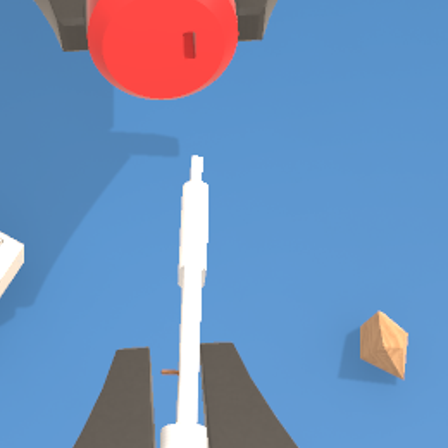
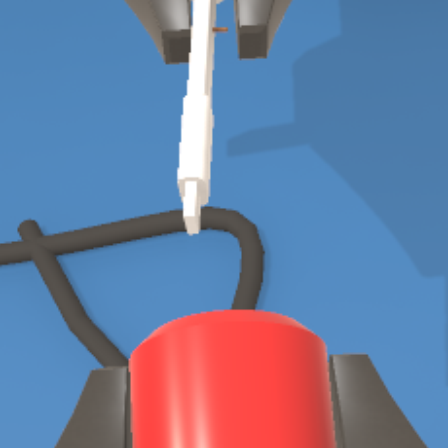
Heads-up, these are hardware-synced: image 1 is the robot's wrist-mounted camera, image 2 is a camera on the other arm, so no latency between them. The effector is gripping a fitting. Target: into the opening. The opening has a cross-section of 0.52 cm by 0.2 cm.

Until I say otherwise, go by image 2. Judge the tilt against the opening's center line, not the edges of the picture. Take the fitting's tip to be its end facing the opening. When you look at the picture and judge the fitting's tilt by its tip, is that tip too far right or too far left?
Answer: The tip is too far left.
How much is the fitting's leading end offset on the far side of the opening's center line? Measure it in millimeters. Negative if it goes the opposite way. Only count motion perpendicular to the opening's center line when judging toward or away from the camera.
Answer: 6.8
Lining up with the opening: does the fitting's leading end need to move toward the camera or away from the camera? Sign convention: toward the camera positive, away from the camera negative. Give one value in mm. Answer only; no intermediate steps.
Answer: 6.8
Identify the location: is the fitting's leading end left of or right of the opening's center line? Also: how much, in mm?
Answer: right, 0.5 mm
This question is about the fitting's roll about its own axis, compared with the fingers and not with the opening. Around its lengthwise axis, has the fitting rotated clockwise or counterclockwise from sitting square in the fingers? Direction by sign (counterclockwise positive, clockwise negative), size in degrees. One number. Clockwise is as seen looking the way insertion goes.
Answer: -4
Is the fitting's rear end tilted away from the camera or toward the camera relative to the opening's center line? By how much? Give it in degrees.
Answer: away, 6 degrees
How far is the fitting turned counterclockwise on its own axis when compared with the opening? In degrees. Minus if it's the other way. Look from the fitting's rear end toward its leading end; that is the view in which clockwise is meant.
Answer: -4
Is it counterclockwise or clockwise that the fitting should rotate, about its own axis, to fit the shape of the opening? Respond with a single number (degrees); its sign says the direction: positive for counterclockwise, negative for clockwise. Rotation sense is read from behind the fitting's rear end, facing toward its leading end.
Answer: 4
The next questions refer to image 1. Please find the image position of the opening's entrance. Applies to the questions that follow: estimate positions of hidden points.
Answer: x=189, y=45
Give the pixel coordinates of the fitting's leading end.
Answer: x=196, y=165
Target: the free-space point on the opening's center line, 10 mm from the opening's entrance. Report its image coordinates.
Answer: x=193, y=87
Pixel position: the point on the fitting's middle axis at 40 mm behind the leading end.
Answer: x=187, y=394
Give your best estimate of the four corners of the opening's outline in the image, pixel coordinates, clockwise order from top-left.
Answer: x=182, y=32, x=195, y=31, x=195, y=58, x=183, y=59
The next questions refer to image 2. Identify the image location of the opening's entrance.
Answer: x=193, y=341
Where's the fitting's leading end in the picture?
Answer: x=191, y=225
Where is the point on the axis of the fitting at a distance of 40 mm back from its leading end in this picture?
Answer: x=204, y=14
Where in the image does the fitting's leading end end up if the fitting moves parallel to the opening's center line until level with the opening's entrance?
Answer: x=198, y=358
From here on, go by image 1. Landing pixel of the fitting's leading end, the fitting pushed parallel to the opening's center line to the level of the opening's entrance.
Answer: x=188, y=79
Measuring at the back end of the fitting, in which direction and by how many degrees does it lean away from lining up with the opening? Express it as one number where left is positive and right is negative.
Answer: +6°
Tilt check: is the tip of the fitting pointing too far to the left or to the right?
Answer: right
